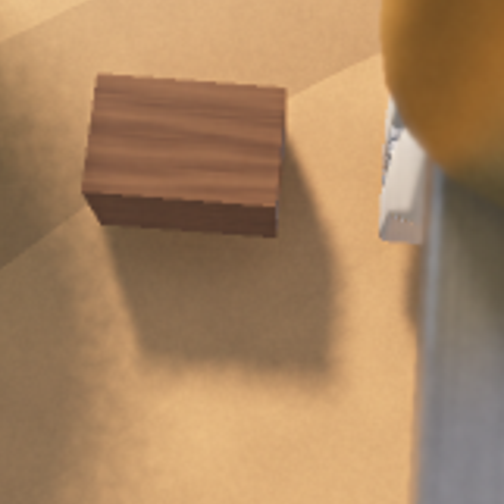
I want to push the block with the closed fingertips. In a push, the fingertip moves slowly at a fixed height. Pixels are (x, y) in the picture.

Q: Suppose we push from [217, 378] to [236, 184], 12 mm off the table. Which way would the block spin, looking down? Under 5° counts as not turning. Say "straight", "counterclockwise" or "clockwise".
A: counterclockwise
